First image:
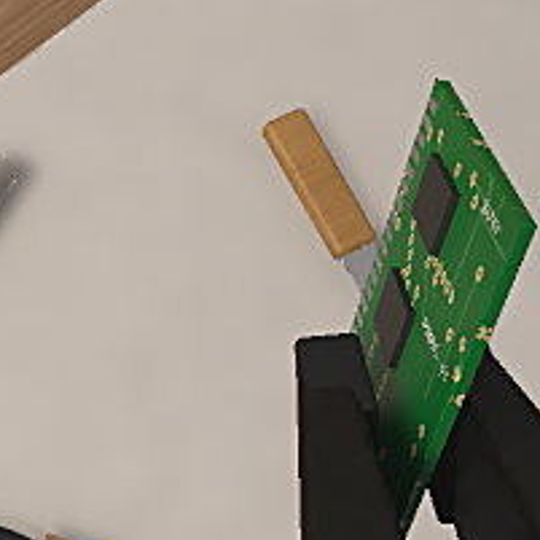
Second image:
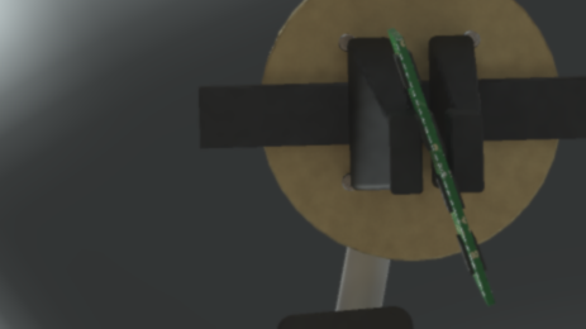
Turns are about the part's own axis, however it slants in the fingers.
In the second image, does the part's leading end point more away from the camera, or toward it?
toward
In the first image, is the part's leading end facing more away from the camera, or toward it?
away
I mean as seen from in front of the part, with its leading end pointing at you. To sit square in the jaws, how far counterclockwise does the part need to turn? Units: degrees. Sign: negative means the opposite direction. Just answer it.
-18
